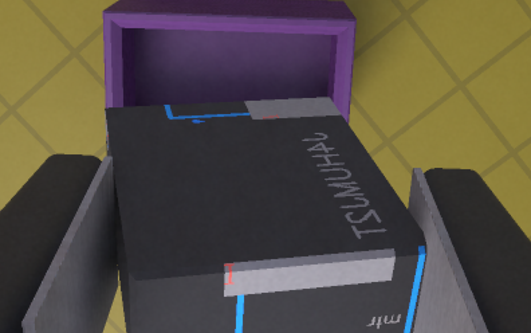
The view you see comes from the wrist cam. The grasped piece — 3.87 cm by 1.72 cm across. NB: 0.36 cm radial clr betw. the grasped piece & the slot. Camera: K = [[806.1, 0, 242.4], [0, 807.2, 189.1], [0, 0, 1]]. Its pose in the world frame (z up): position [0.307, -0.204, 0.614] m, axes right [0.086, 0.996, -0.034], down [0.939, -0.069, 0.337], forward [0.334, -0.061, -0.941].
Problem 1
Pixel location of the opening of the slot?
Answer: (227, 90)
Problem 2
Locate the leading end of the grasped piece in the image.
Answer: (217, 144)
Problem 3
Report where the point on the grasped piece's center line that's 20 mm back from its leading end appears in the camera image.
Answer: (241, 205)
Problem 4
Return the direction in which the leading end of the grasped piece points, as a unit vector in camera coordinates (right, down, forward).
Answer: [-0.21, -0.52, 0.83]
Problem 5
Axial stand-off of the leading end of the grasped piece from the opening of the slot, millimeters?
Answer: Unclear when looking along the axis: probably 24 to 42 mm. A side view would help.
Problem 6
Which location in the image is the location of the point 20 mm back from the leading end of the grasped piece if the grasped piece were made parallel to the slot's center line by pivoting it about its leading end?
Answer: (209, 182)
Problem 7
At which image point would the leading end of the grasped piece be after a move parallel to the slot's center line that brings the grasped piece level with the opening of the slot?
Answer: (227, 99)
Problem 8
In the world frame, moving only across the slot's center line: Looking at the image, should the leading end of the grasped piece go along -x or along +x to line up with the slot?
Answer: -x
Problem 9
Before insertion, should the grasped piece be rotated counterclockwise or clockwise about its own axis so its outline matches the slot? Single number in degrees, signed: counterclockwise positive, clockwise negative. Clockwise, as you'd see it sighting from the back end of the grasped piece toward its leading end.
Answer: 0
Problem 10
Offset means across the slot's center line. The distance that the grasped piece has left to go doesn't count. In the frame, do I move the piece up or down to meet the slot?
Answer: up
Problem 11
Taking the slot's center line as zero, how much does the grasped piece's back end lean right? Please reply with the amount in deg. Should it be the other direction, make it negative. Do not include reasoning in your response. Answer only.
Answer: +14
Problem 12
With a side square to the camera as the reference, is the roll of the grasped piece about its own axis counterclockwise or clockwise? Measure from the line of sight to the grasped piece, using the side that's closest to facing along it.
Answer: Clockwise
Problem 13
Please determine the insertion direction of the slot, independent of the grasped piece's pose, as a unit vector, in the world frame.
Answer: [0.00, 0.00, -1.00]
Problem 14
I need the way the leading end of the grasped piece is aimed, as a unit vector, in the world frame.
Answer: [-0.23, -0.22, -0.95]
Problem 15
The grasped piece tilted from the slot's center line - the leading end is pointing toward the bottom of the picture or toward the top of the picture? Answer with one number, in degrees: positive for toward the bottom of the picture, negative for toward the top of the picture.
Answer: -12
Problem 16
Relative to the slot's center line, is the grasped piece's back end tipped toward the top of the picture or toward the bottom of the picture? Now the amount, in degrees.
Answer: 12° down
